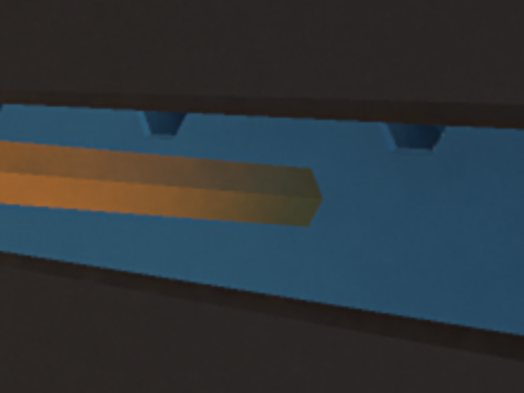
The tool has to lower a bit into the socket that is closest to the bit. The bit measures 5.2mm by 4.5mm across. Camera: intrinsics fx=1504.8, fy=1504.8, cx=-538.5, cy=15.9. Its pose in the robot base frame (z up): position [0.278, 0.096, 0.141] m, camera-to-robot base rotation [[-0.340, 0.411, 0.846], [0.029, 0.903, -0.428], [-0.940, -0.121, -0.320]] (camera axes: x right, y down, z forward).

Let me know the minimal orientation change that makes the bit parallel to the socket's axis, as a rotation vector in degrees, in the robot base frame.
[-1, -6, 0]

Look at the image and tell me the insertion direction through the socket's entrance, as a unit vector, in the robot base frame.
[0.00, 0.00, -1.00]

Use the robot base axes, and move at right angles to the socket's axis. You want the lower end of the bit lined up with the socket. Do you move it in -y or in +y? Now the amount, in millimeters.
-y, 6.6 mm

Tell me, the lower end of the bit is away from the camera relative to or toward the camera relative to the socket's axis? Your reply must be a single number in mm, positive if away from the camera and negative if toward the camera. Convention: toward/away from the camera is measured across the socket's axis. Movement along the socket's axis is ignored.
0.2

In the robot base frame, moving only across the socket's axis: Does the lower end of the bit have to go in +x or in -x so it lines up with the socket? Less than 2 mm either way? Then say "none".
-x

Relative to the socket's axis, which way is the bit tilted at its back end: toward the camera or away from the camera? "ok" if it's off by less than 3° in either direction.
Away

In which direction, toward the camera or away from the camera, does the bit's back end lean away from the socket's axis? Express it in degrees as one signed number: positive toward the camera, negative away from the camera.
-5

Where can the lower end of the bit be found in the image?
(300, 196)

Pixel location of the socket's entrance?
(411, 115)

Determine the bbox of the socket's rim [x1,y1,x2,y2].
[379, 82, 445, 148]

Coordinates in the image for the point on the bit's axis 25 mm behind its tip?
(16, 173)

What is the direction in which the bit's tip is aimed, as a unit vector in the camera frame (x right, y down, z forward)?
[0.97, 0.10, 0.23]

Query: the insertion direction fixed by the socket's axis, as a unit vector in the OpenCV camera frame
[0.94, 0.12, 0.32]

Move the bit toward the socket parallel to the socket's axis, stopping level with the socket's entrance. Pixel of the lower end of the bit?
(399, 207)

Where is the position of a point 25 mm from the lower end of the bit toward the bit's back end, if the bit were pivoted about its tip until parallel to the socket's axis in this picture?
(37, 168)
